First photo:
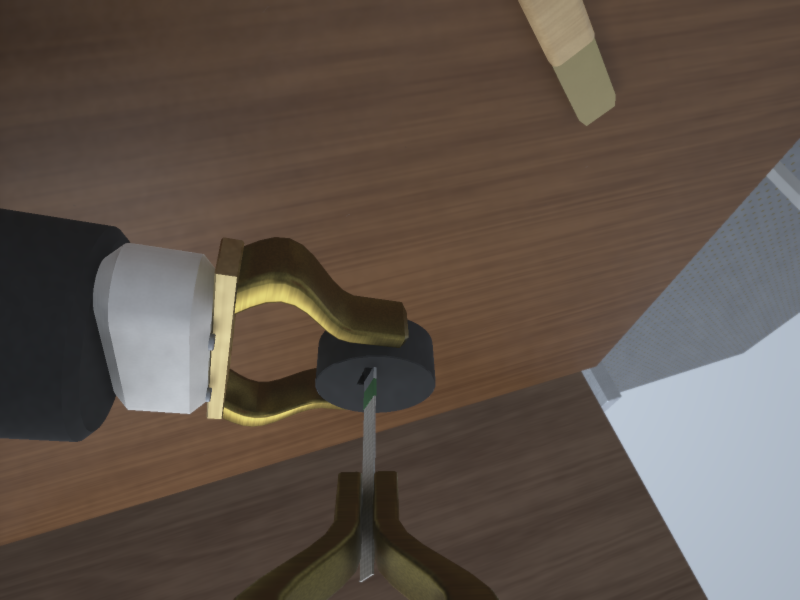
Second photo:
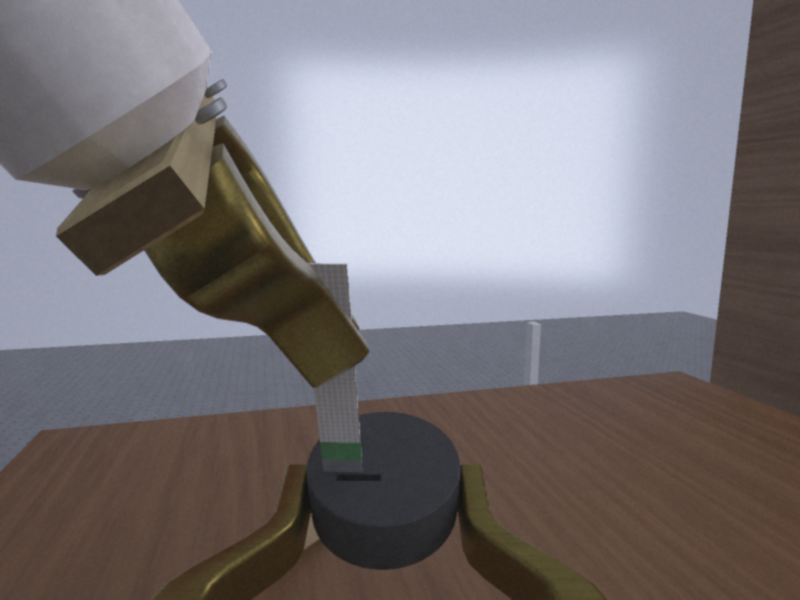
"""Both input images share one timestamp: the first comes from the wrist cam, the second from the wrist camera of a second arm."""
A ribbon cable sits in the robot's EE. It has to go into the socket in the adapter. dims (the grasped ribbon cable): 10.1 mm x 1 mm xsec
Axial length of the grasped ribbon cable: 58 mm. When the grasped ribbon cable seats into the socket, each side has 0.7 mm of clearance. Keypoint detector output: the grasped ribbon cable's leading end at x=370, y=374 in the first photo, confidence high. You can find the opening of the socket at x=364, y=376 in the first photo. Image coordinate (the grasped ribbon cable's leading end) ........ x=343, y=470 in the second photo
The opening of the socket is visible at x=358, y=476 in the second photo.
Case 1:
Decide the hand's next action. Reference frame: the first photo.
Roll the ribbon cable 3 deg anticlockwise, as seen from its back end. Move the ribbon cable 0.2 cm to the left and 0.4 cm away from the viewer. Then guide it straight in.
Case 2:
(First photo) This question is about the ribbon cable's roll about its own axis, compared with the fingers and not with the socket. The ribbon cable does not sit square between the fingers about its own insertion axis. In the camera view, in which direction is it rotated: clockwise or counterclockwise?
Clockwise
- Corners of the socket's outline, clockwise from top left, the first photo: x=365, y=367, x=372, y=368, x=363, y=384, x=357, y=384
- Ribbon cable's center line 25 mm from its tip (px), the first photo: x=368, y=449
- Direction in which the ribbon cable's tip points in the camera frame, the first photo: [-0.02, -0.78, 0.62]
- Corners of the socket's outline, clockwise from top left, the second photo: x=336, y=473, x=380, y=473, x=380, y=480, x=335, y=480
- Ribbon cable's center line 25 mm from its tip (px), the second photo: x=335, y=393
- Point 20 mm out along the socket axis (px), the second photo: x=355, y=416
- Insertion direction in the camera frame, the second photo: [0.00, 0.89, 0.46]
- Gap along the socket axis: 0.1 cm
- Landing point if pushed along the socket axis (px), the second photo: x=343, y=474
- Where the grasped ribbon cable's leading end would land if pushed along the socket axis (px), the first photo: x=370, y=371
